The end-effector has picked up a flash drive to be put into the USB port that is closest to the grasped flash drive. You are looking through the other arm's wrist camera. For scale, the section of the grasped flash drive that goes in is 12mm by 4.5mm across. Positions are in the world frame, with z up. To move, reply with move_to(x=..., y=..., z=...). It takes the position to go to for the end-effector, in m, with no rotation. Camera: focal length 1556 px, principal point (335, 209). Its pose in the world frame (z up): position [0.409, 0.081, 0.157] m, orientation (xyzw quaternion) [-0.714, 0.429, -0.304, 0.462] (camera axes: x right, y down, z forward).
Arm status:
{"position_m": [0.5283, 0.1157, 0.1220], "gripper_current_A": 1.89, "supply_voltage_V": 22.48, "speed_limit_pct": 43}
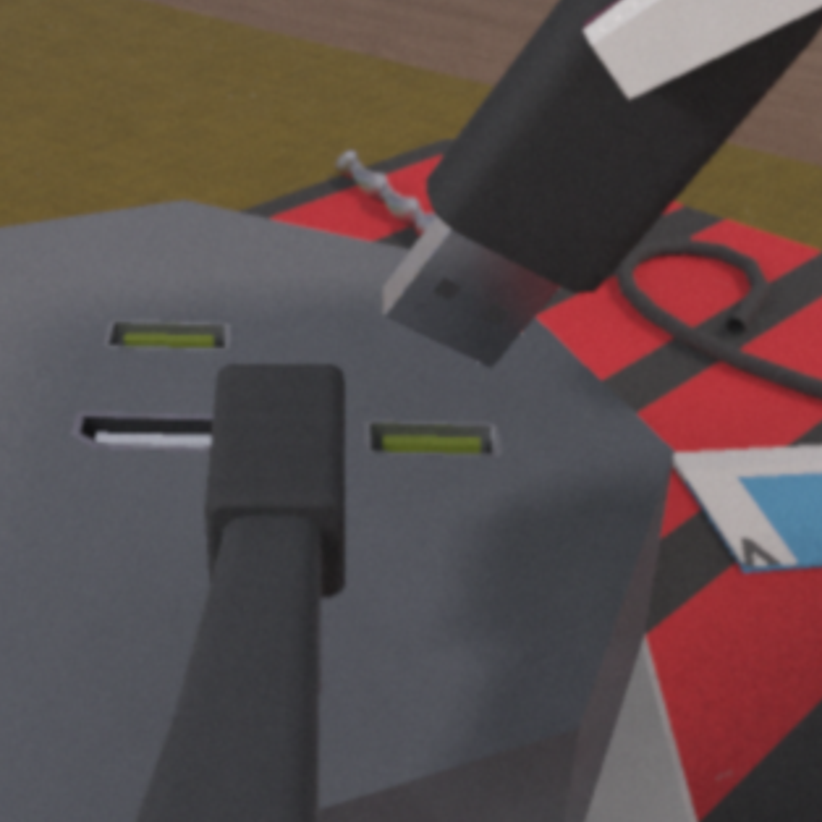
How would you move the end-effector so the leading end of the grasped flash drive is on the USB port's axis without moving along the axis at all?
move_to(x=0.5300, y=0.1158, z=0.1221)
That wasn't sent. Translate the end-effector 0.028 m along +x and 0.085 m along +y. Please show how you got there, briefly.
Now at [0.5283, 0.1157, 0.1220]
Move by [0.0280, 0.0850, 0.0000]
x: 0.5283 + 0.0280 = 0.5563
y: 0.1157 + 0.0850 = 0.2007
z: 0.1220 + 0.0000 = 0.1220
Answer: move_to(x=0.5563, y=0.2007, z=0.1220)
